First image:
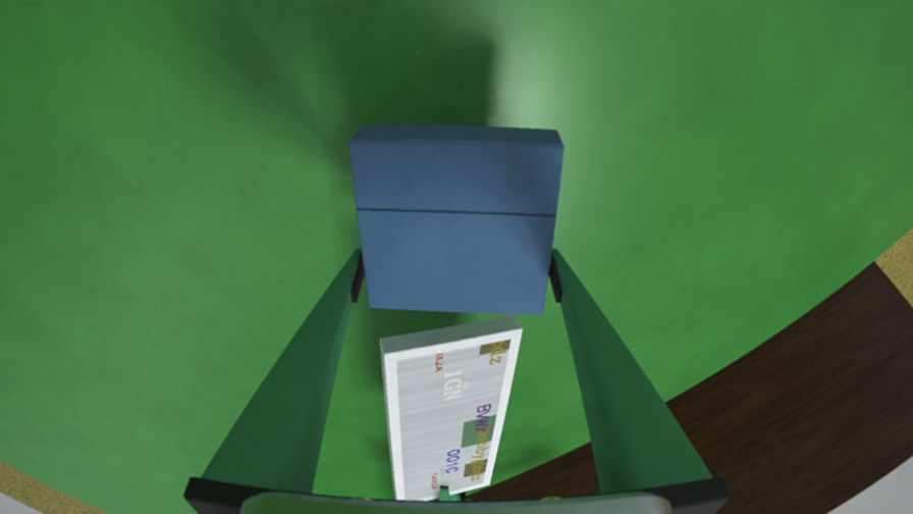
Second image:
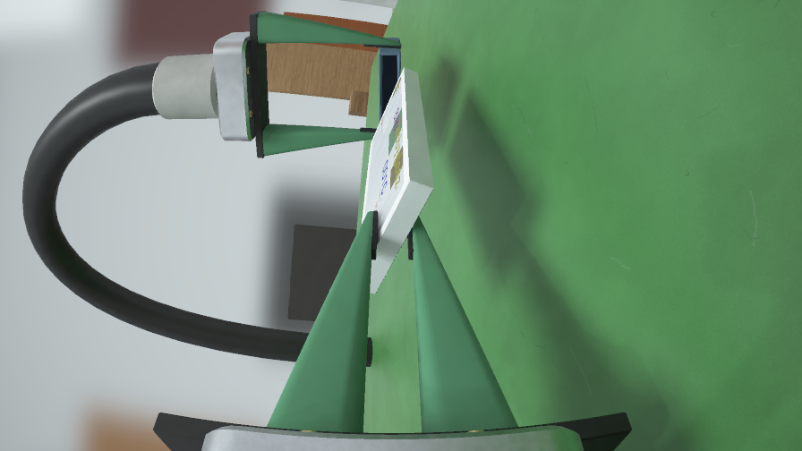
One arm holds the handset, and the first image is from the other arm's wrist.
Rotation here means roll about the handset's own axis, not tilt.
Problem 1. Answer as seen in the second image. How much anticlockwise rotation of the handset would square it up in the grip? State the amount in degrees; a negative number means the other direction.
22
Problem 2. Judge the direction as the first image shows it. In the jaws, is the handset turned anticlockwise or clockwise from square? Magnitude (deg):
Anticlockwise, 22°
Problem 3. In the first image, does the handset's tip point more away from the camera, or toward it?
Toward
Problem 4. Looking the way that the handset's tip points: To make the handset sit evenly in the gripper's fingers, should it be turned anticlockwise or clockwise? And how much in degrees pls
Anticlockwise, 22°
